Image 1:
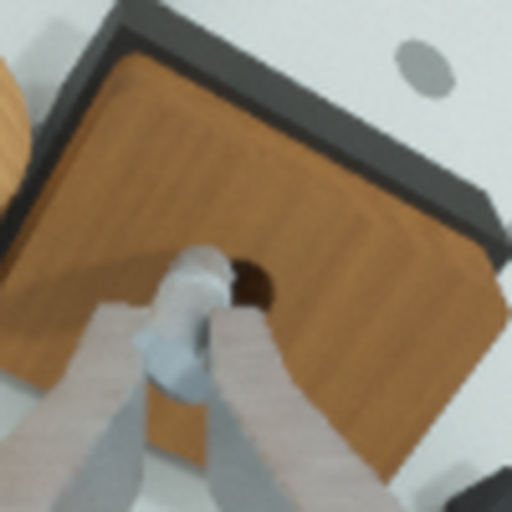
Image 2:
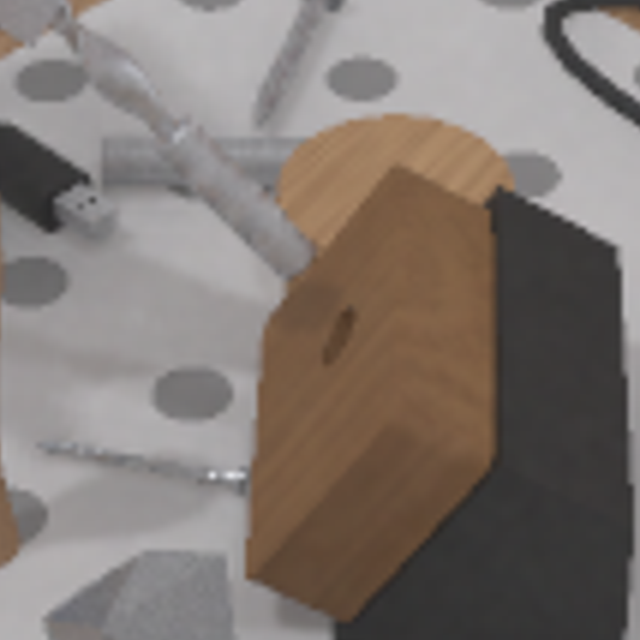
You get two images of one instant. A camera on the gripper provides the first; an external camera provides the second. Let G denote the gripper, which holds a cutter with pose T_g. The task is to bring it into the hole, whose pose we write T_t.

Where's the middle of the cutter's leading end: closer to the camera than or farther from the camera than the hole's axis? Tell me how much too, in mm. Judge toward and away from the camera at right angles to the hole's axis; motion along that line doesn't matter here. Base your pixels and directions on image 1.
9.0 mm closer
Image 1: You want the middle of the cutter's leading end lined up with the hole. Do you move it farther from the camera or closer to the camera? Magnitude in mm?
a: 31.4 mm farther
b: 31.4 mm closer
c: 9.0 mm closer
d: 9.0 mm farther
d
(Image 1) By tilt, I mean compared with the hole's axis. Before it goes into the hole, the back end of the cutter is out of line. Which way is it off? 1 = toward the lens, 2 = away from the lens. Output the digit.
1
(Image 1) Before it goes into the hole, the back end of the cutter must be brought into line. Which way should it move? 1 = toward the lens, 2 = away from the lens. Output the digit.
2
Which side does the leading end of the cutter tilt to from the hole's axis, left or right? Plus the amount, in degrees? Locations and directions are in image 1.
1 degree right
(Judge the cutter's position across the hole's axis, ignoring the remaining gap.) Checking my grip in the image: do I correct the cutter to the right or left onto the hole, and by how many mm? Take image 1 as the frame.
Right, 5.4 mm
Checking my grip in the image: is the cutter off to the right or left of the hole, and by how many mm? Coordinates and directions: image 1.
Left, 5.4 mm
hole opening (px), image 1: (236, 295)
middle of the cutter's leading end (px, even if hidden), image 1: (201, 275)
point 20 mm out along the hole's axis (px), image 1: (239, 351)
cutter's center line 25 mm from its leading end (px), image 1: (195, 294)
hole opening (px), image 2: (337, 336)
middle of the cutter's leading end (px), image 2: (301, 266)
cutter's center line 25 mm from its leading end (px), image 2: (214, 176)
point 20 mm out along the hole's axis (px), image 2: (248, 293)
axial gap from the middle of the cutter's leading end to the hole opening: 11.3 mm
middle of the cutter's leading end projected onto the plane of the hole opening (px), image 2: (351, 290)
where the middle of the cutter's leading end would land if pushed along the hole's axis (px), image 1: (200, 246)
